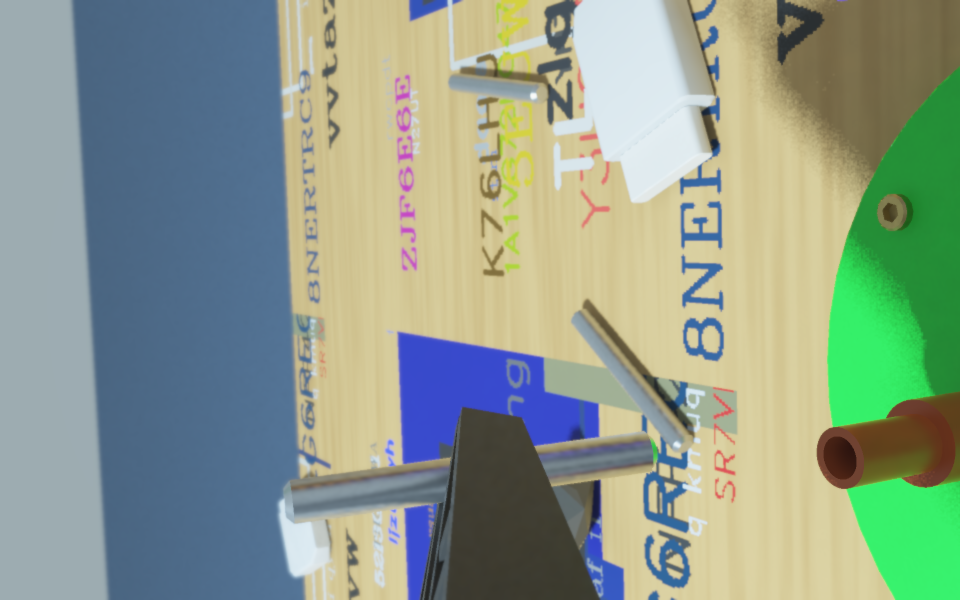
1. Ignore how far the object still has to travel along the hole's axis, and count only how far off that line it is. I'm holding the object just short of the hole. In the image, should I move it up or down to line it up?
down
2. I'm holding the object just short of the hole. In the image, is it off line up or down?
up
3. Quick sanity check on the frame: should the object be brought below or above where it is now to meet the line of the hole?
Below
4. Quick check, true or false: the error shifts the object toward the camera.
False
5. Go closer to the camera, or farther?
Closer.
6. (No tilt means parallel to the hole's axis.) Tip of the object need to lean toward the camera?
No
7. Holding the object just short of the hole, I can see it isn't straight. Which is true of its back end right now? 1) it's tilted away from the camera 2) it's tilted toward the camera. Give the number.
1
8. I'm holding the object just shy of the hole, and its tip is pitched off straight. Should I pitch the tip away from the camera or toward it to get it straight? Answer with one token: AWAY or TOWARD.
AWAY
